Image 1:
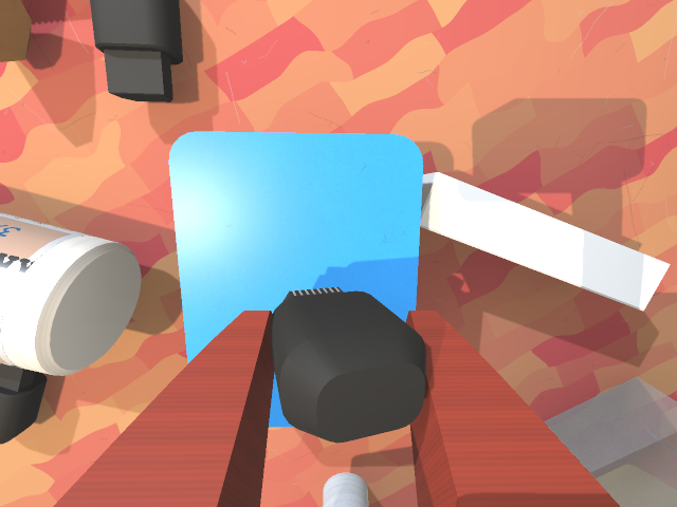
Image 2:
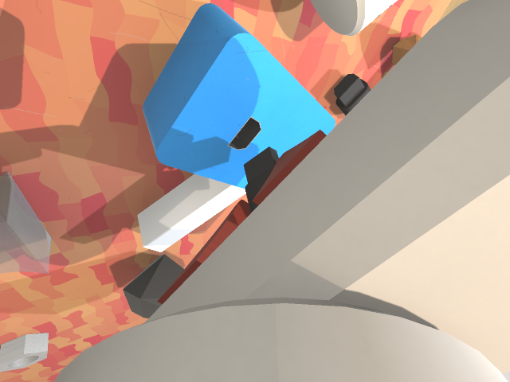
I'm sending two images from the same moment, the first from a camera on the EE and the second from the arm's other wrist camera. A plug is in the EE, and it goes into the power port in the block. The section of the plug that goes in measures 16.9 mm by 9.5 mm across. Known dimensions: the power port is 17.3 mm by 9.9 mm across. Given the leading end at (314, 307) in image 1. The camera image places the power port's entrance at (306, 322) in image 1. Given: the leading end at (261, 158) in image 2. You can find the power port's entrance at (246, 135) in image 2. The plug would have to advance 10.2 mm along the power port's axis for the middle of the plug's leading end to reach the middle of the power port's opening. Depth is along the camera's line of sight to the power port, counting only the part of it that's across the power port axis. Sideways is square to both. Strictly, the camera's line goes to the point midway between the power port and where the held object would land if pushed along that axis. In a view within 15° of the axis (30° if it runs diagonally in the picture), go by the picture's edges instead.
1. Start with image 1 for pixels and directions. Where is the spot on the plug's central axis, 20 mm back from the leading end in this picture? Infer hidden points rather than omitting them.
(337, 344)
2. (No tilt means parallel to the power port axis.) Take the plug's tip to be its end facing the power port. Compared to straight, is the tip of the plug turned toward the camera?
No
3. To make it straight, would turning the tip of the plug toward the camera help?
Yes
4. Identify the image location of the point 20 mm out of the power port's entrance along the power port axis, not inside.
(296, 359)
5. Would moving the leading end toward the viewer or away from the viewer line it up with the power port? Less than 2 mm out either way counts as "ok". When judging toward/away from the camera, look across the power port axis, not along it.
Away
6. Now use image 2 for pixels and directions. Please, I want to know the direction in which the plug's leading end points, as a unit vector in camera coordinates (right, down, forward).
[-0.23, -0.87, 0.43]
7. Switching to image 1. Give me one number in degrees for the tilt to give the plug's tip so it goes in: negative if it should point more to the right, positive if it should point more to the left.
-16°
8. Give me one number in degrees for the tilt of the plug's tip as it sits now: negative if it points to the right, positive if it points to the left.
+16°
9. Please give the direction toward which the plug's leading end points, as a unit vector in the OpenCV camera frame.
[-0.31, -0.18, 0.93]
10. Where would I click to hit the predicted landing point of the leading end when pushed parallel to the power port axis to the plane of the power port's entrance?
(317, 294)
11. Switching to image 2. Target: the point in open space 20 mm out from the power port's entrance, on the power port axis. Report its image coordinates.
(264, 162)
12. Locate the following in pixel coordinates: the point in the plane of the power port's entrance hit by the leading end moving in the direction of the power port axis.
(253, 146)
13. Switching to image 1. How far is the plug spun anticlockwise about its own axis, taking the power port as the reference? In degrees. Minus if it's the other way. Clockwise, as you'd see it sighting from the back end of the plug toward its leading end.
0
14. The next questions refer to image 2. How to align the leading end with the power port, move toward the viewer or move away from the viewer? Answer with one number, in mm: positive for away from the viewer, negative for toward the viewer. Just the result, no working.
-9
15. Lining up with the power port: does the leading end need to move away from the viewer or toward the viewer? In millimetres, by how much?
9 mm toward
